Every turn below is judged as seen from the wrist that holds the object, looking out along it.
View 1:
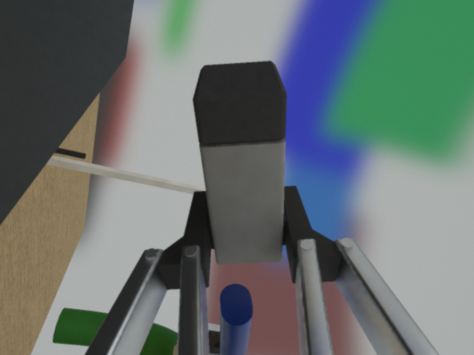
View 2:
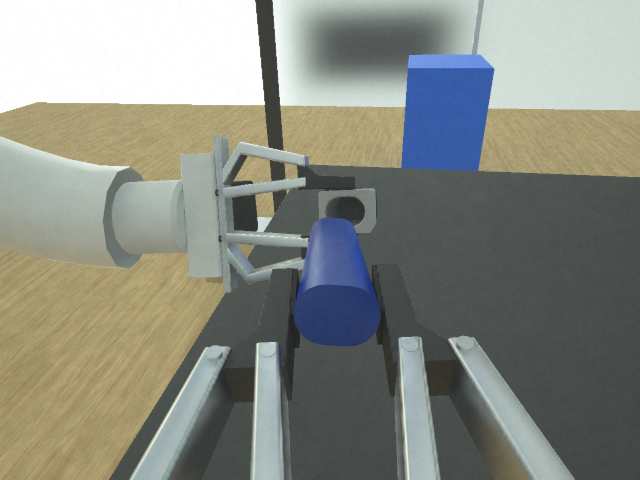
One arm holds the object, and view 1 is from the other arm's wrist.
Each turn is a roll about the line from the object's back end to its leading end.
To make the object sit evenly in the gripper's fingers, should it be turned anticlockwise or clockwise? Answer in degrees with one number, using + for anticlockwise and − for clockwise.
6

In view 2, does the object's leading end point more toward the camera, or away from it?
away
